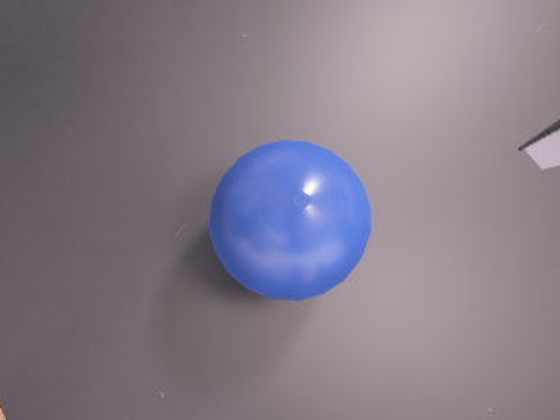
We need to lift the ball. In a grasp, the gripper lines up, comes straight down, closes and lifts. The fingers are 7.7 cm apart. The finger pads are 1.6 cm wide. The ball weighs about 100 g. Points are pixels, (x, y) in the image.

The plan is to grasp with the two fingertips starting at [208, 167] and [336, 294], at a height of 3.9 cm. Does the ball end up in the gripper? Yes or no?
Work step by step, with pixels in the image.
Way in: clear.
The fingers overlap it by 3.0 cm from their tips.
Width at the pads: 6.7 cm
Once gripped, the pads press on it about 10° from head-on.
Weight: about 100 g
Center of mass: [287, 221], 0.9 cm horizontally from the middle of where it's gripped
The pads can hold that.
Answer: Yes
